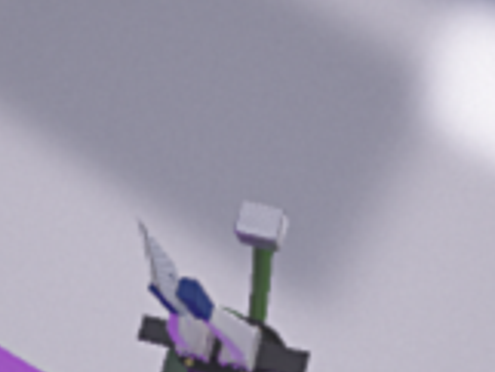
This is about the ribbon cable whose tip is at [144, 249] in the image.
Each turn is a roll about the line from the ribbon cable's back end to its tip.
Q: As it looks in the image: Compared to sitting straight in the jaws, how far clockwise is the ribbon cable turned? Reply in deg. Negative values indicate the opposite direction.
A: -31
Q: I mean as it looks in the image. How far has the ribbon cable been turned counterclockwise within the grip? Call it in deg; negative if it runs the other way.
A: 31
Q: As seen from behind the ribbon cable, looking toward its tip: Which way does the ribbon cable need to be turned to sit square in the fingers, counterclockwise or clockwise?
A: counterclockwise
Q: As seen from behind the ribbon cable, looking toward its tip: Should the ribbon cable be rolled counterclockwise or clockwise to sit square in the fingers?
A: counterclockwise
